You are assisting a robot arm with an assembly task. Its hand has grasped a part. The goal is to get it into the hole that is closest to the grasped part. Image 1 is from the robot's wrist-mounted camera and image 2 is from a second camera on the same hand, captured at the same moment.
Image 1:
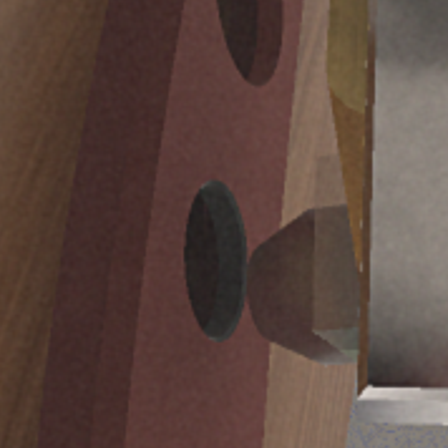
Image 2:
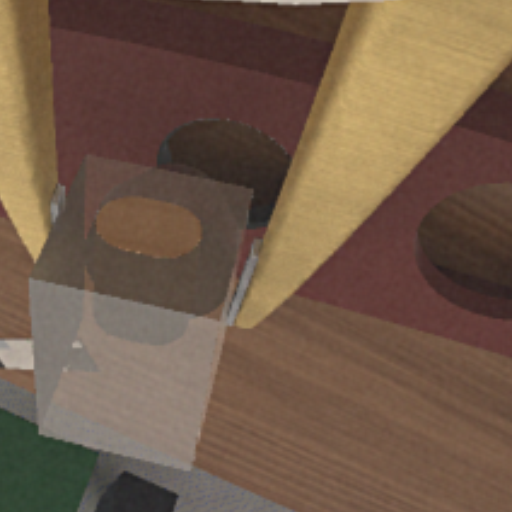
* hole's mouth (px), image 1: (218, 260)
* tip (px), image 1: (267, 292)
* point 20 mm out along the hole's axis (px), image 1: (308, 257)
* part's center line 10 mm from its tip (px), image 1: (312, 287)
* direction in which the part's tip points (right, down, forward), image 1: [-0.96, 0.07, 0.28]
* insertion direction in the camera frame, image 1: [-0.98, 0.00, 0.22]
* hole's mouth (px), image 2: (228, 176)
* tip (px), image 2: (180, 197)
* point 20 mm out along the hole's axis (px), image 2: (205, 238)
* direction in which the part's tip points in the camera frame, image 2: [0.24, -0.77, 0.60]
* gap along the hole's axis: 12.5 mm
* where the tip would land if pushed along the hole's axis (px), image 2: (195, 161)
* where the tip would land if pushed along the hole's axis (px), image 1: (210, 294)
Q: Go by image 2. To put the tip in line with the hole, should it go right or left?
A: right
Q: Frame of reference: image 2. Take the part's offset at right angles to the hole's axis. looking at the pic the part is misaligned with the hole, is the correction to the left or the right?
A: to the right
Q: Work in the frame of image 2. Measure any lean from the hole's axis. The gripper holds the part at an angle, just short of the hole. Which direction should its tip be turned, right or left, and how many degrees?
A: Right, 2.6 degrees
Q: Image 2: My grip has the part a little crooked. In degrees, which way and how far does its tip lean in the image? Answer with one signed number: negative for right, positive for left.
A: 2.6°
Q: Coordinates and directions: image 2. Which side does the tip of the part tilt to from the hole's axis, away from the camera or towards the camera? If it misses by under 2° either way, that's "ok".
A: away
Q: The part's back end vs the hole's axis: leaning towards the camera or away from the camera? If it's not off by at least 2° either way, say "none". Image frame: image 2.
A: towards
